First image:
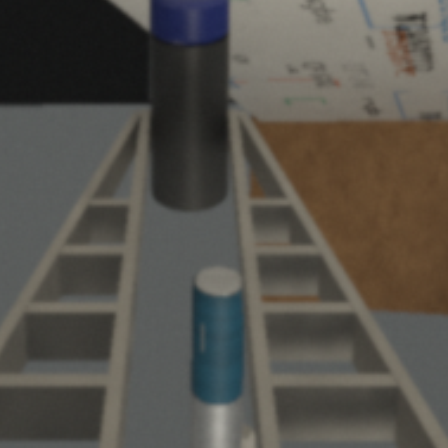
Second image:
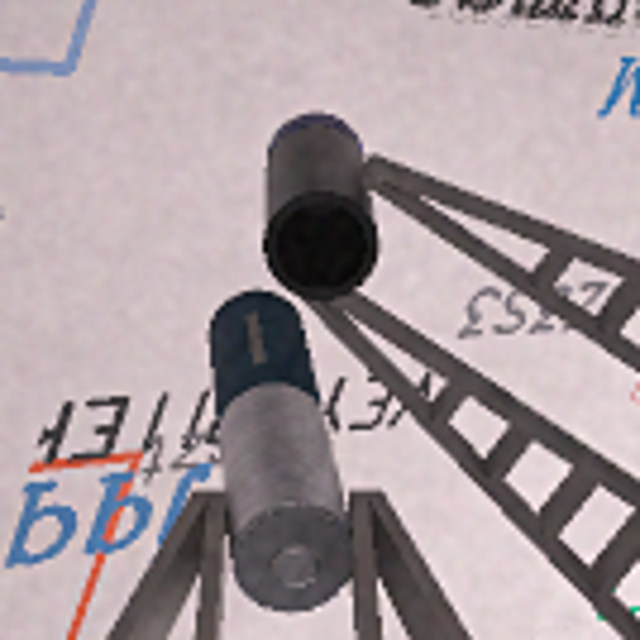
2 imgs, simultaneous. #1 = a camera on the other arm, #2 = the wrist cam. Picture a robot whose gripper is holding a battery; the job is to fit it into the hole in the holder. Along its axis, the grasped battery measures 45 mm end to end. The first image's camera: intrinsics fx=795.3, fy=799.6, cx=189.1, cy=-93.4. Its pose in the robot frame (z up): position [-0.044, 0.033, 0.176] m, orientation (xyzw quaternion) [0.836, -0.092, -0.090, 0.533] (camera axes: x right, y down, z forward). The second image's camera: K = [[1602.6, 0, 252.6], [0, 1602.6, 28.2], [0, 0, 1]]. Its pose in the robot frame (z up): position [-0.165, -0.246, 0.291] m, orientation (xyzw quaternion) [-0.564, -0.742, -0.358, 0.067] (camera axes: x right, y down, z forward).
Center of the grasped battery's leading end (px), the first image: (219,280)
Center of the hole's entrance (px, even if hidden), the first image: (189,189)
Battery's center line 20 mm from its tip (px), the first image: (217,375)
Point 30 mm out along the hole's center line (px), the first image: (189,331)
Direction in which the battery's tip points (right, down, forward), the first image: [0.02, -0.99, -0.11]
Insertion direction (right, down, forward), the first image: [0.00, -0.98, -0.21]
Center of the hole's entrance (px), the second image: (321,246)
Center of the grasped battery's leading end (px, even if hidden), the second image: (256,332)
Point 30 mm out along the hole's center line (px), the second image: (327,343)
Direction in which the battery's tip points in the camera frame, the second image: [-0.07, -0.25, 0.97]
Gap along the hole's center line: 23 mm
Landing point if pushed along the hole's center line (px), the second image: (259,260)
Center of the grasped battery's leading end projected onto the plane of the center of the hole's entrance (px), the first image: (220,174)
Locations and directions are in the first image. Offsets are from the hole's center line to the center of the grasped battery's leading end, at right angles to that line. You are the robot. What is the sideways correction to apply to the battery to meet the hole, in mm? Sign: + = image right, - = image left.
-6 mm
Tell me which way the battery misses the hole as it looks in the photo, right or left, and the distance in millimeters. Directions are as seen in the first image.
Right, 6 millimeters
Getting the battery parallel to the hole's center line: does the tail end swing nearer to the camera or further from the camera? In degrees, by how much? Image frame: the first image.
6 deg further
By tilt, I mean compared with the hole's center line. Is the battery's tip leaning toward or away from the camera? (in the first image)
It's leaning away from the camera.
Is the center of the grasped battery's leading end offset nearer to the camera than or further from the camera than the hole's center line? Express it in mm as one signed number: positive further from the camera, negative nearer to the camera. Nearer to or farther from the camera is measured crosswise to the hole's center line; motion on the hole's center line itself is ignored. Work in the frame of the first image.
5
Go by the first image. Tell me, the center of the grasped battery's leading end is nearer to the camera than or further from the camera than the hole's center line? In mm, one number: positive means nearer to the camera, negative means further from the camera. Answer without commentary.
-5
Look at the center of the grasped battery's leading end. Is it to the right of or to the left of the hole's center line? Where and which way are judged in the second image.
Left
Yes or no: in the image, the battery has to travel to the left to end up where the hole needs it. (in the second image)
No
